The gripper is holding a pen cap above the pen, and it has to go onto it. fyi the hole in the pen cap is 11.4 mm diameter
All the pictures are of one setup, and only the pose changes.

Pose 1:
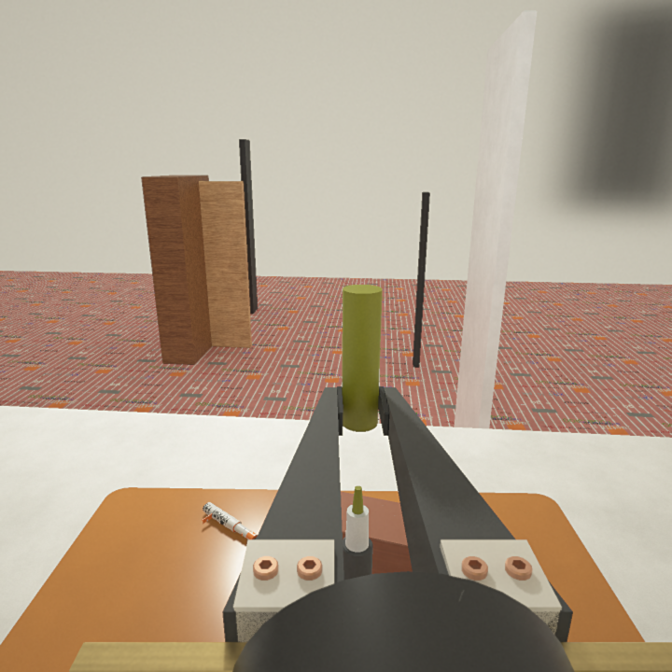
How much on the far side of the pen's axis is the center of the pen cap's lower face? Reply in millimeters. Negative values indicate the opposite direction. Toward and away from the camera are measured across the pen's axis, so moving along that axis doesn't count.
0.0
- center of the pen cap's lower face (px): (359, 423)

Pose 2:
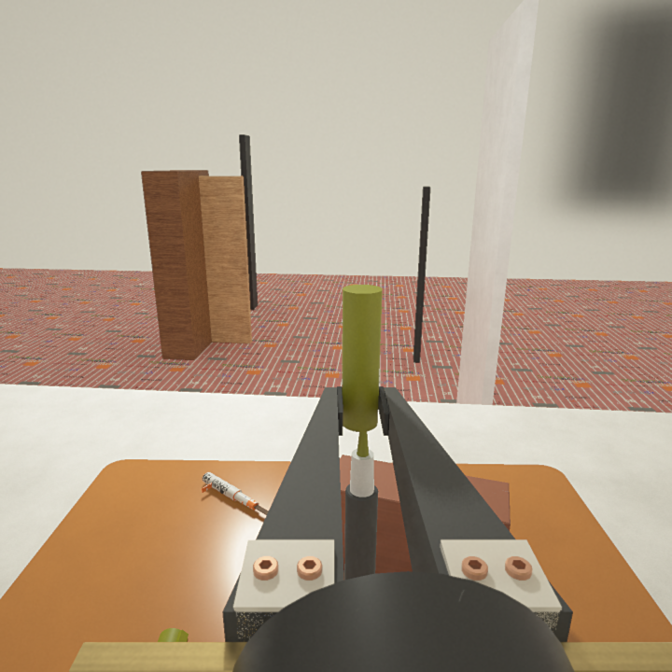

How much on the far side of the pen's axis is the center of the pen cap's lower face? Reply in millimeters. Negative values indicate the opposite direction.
-1.0
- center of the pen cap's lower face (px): (359, 423)

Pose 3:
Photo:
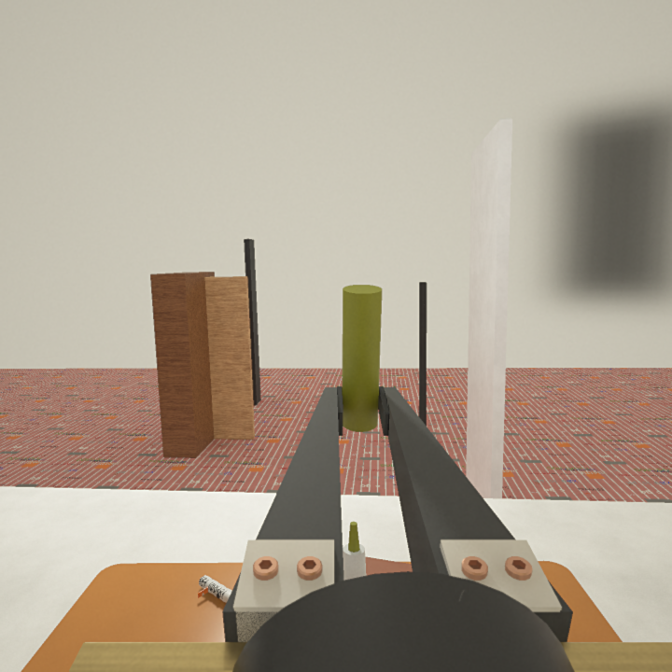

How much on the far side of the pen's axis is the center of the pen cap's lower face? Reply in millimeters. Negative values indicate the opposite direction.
-2.3
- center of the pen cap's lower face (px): (359, 423)

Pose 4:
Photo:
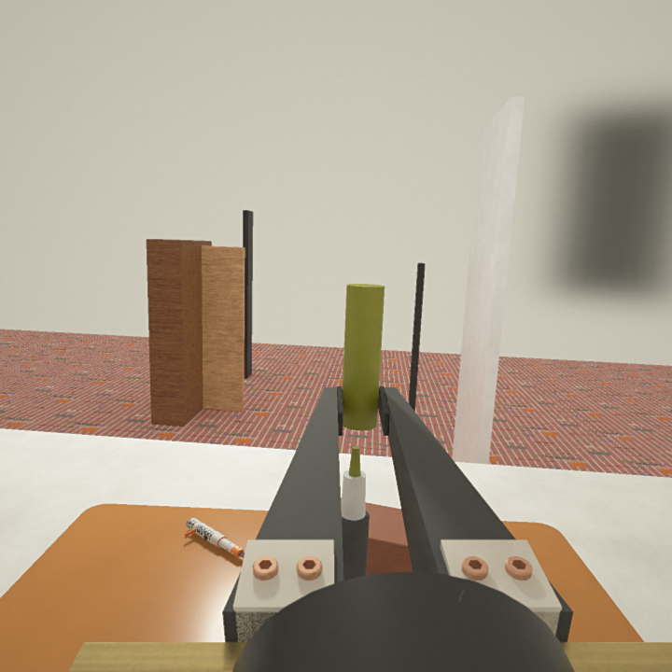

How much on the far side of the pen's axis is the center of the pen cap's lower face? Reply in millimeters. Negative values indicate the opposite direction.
0.0
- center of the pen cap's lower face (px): (358, 424)

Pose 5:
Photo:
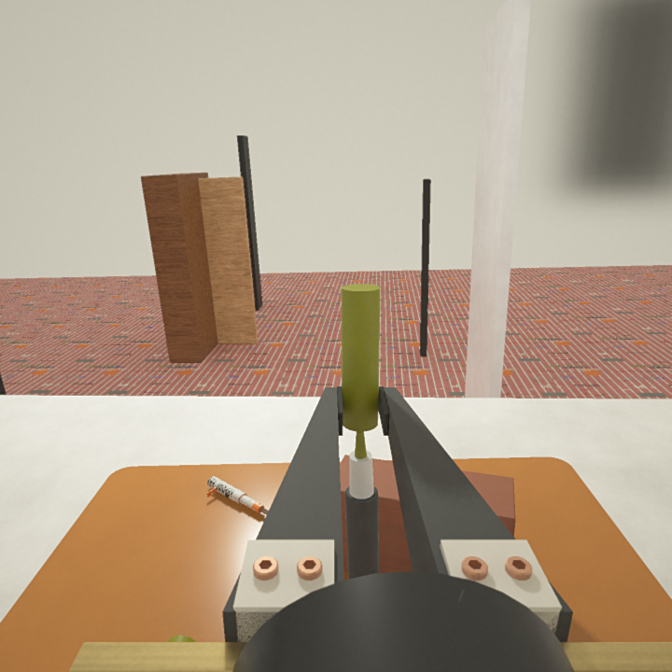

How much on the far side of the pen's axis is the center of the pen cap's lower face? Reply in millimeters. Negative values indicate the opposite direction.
+0.7
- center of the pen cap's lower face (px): (359, 423)

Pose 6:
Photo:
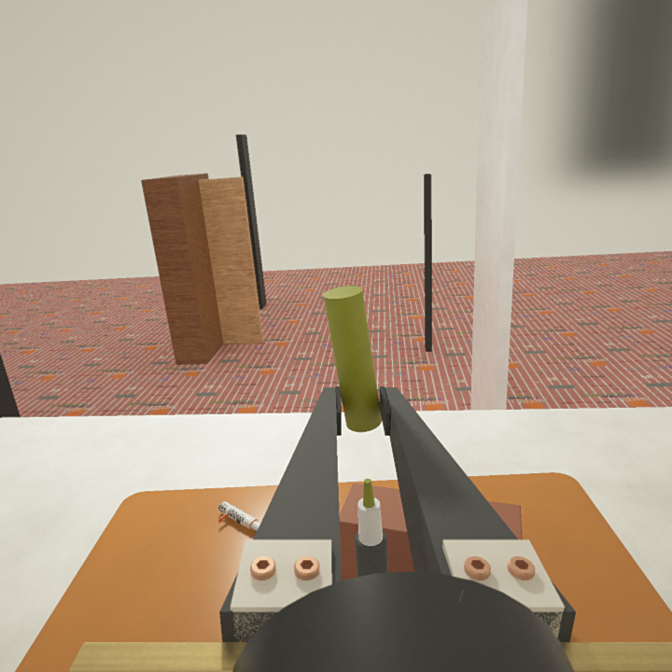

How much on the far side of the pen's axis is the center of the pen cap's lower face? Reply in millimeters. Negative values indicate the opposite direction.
+4.7
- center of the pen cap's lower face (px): (363, 422)

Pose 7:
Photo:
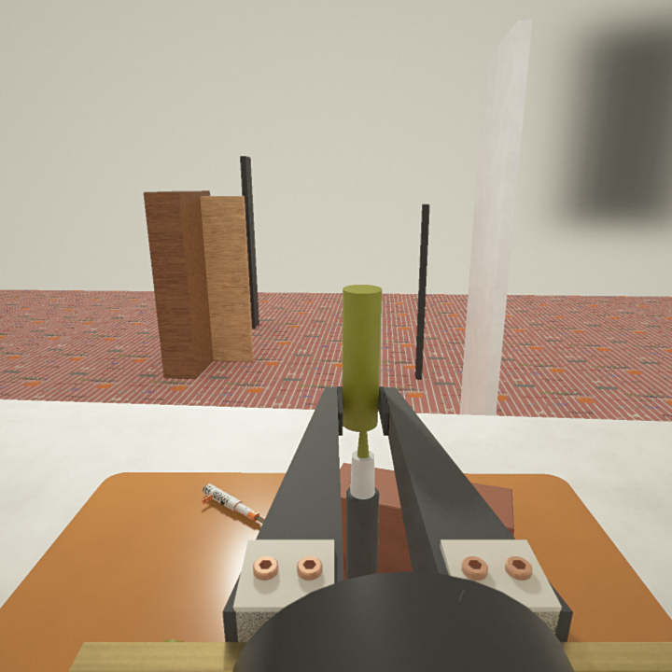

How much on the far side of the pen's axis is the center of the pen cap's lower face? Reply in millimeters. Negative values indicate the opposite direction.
-0.1
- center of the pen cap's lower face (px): (359, 423)

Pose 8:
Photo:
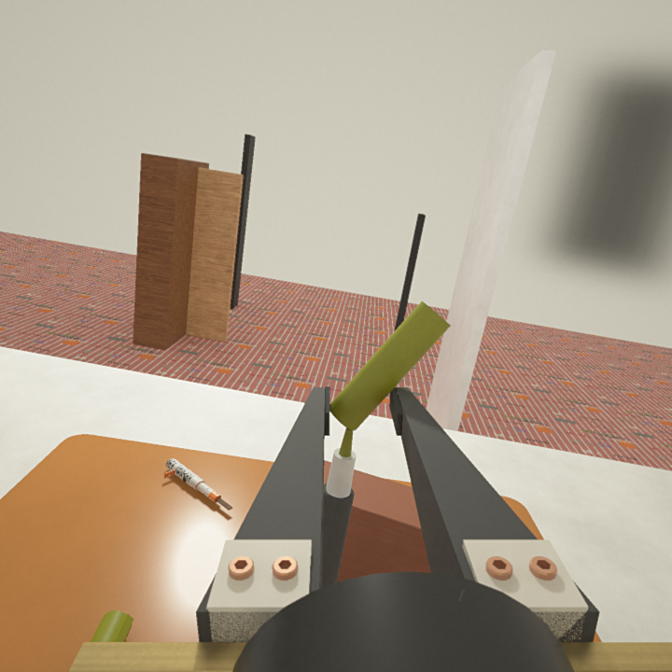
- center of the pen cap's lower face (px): (341, 418)
